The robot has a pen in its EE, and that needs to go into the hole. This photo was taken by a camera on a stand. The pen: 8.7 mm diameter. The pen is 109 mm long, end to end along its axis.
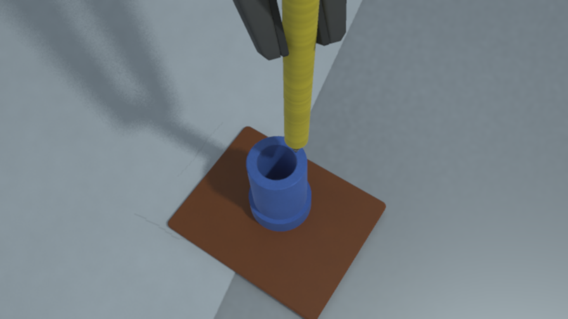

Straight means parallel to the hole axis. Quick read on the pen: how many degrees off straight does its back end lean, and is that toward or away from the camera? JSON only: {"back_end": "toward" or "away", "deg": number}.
{"back_end": "toward", "deg": 4}
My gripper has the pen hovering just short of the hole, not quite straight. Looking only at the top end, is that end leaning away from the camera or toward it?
Toward the camera.
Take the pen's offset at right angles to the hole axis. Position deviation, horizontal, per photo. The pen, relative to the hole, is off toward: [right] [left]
Right
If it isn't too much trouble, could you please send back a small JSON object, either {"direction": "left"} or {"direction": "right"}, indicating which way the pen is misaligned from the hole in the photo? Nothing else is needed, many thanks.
{"direction": "right"}
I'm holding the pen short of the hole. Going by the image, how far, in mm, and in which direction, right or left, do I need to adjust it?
7.7 mm, left
